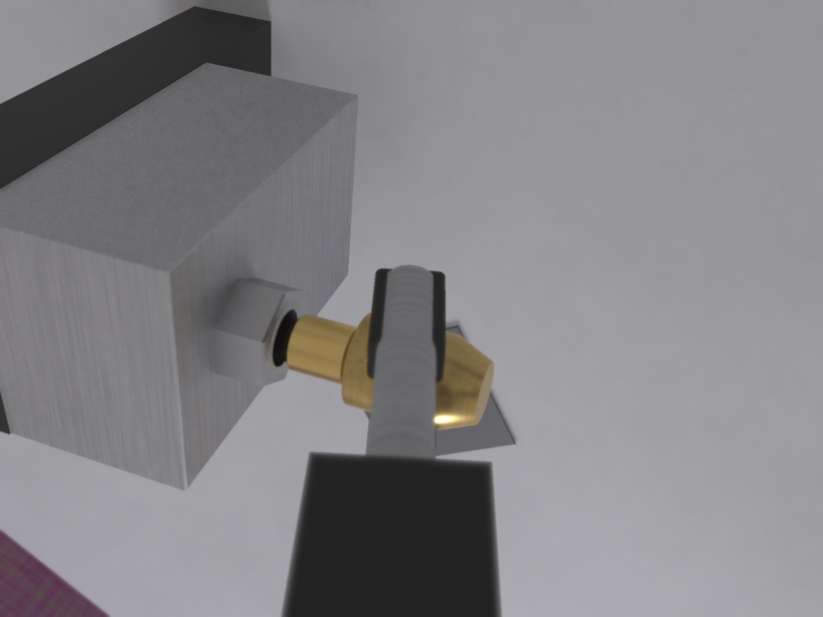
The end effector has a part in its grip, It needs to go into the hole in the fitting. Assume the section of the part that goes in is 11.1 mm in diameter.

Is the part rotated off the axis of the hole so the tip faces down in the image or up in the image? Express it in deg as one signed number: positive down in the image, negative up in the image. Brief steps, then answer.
Tip at (292, 340)
30 mm back along its center line: (443, 381)
If it were straight, that would be at (444, 383)
The difference has a component of 1.3 px up in the image
At about 5.55 px/mm, that's 1.3 / 5.55 = 0.2 mm
Its tail end leans asin(0.2 / 30) = 0° that way
Answer: 0

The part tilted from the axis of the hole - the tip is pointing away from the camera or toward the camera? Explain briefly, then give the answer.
If it were straight, the part would be seen about 71° from end-on
It's seen about 68° from end-on
Its tail end leans 71 - 68 = 3° toward the camera, so its tip points away from the camera
Answer: Away

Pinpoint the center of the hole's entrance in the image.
(285, 338)

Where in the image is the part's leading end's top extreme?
(298, 320)

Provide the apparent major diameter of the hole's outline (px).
60 px

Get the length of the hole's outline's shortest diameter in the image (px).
20 px

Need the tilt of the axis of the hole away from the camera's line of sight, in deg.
71°

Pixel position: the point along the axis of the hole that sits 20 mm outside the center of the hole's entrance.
(384, 366)

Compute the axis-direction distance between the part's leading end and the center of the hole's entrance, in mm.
1.5 mm

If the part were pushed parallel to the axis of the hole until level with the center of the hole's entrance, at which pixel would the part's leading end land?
(285, 338)

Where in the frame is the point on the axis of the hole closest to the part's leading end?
(292, 340)

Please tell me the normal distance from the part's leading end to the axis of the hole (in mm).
0.1 mm
